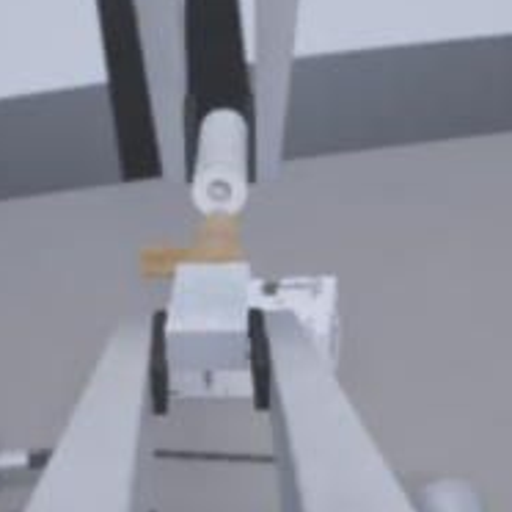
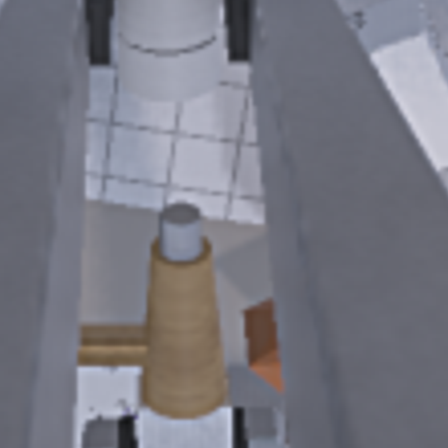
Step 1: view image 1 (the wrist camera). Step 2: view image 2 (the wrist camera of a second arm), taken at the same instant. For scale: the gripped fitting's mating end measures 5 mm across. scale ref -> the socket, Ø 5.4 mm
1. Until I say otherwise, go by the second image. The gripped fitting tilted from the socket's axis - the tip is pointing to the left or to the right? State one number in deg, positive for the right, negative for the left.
0
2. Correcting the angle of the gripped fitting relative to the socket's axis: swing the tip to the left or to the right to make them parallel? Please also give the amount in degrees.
0 degrees
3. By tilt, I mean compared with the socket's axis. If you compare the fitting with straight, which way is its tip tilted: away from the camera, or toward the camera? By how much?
Away from the camera, 3 degrees
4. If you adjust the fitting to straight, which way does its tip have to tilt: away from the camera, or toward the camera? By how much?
Toward the camera, 3 degrees
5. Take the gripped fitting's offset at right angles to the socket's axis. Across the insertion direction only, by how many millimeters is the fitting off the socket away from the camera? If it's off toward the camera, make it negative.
-2.2 mm
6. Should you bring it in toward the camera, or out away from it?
Out away from it
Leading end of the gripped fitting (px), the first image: [220, 219]
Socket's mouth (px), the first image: [219, 192]
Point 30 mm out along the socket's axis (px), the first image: [214, 258]
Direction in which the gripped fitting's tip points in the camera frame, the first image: [0.01, -0.38, 0.92]
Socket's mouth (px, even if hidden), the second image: [170, 74]
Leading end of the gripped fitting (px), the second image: [180, 213]
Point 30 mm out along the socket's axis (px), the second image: [176, 278]
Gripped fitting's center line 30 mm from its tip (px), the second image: [184, 402]
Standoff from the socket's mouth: 17.9 mm
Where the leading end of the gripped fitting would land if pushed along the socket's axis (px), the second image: [177, 84]
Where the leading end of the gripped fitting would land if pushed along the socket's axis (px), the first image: [222, 182]
